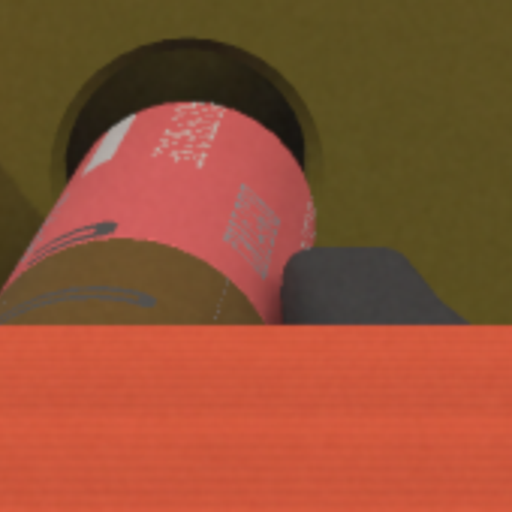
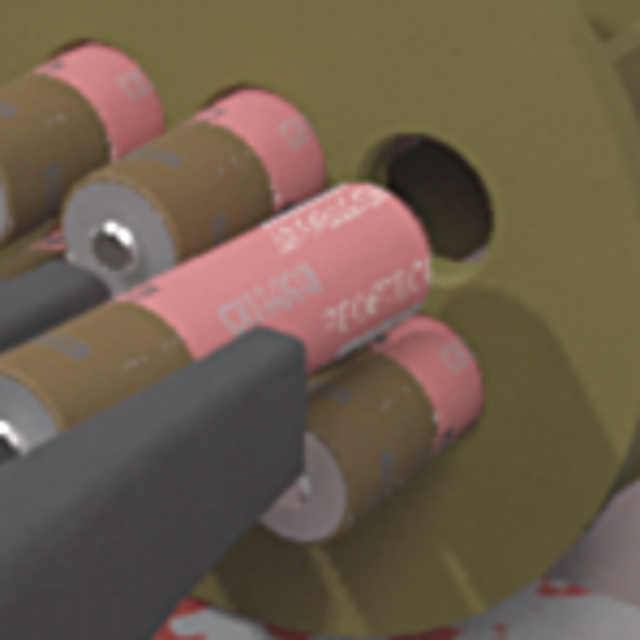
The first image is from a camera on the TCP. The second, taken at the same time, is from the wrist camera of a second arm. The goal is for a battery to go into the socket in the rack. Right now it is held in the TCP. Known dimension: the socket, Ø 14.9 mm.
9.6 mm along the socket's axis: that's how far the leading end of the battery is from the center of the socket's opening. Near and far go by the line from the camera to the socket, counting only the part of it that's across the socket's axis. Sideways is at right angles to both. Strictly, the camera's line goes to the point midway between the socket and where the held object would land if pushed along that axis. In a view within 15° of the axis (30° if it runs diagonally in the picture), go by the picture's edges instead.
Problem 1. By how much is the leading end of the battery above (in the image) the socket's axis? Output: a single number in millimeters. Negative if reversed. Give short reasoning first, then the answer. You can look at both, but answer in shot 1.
Tip at x=190, y=224, socket at x=186, y=174
Gap along the axis ≈ 9.6 mm
Pushed straight in, it lands at x=186, y=188
Its miss has a component of 14.3 px toward the bottom of the picture
Scale that way ≈ 16.16 px/mm
Offset = 14.3 / 16.16 = 0.9 mm
So: -0.9
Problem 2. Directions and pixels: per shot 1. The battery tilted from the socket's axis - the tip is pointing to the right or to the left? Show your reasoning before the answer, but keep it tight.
Tip at x=190, y=224
20 mm back along its center line: x=155, y=314
If it were straight, that would be at x=201, y=315
The difference has a component of 46.1 px to the left
At about 19.98 px/mm, that's 46.1 / 19.98 = 2.3 mm
Its back end leans asin(2.3 / 20) = 7° that way, so its tip points to the right
So: right
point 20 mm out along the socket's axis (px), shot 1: x=196, y=252
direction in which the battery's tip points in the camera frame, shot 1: [0.12, -0.28, 0.95]
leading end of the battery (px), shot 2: x=374, y=252
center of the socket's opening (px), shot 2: x=425, y=210
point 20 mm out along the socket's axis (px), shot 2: x=318, y=283
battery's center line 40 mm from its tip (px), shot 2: x=92, y=402
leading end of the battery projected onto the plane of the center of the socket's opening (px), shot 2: x=424, y=218
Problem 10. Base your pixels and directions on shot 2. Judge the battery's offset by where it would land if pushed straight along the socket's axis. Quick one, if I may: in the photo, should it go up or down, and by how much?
Up, 0.6 mm
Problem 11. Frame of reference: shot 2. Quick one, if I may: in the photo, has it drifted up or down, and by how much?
Down, 0.6 mm
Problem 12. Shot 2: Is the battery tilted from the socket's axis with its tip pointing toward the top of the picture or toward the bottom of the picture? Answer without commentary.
down
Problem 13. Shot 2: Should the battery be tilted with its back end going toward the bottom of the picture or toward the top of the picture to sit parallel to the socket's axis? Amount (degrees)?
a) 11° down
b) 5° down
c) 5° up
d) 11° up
b
